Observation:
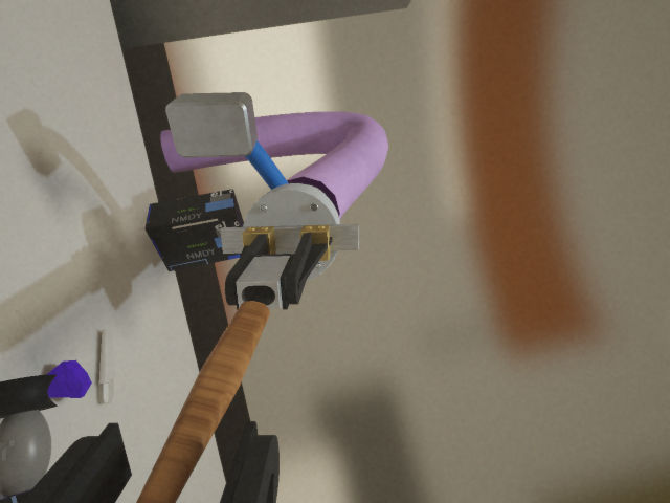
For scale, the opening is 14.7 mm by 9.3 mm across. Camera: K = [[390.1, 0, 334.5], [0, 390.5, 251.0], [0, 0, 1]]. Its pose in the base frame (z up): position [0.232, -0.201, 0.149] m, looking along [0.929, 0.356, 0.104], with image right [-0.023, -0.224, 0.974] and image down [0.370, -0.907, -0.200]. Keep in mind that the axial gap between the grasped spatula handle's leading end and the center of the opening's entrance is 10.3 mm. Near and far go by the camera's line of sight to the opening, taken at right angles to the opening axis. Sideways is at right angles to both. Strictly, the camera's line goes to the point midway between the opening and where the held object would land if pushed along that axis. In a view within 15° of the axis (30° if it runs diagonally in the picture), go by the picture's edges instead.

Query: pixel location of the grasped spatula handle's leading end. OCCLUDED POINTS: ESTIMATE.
(257, 306)
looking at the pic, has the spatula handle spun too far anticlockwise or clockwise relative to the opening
clockwise
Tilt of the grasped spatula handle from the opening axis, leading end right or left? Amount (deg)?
0.0°
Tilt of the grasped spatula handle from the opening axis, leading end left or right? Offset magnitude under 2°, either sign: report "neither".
neither
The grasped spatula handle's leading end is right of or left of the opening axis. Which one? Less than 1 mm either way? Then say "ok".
Right
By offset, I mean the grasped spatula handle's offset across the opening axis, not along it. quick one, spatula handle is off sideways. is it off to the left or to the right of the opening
to the right
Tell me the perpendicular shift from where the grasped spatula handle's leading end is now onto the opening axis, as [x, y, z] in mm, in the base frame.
[0.0, 0.5, -1.7]
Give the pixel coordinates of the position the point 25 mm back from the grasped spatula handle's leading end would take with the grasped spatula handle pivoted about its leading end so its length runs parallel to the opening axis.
(241, 337)
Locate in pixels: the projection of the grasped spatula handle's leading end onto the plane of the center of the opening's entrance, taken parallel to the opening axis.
(262, 296)
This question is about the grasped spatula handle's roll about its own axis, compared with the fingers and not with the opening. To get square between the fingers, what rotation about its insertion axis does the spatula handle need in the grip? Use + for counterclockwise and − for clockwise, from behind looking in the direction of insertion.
17.7°
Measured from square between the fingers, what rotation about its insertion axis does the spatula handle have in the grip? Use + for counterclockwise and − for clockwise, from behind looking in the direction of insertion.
-17.7°
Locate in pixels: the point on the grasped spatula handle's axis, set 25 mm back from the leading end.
(241, 337)
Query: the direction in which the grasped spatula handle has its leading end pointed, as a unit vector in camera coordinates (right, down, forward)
[0.03, -0.29, 0.96]
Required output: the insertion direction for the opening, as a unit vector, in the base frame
[0.78, 0.60, 0.19]
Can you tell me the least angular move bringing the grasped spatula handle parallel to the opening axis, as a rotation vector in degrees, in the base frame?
[0, 0, 0]
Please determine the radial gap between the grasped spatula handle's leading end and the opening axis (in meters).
0.0018
